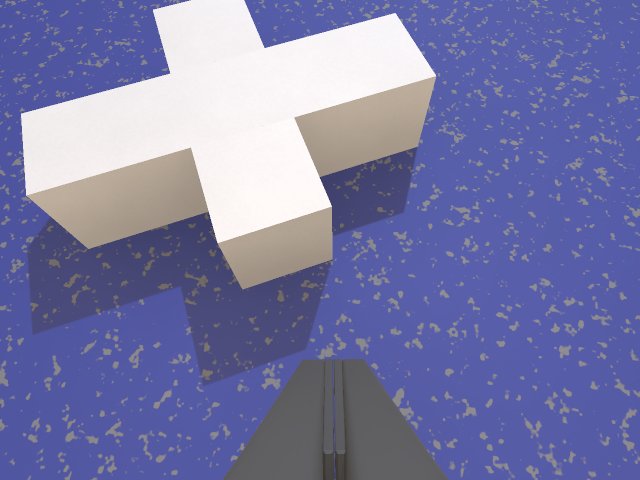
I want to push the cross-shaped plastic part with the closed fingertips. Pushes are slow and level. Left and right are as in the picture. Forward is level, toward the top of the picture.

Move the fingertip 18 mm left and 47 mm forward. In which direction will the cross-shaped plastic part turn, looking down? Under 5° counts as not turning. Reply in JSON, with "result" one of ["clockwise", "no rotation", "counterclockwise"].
{"result": "no rotation"}

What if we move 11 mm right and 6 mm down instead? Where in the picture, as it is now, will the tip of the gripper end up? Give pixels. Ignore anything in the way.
[381, 393]

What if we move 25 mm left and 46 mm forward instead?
[239, 209]

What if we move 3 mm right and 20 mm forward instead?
[346, 304]
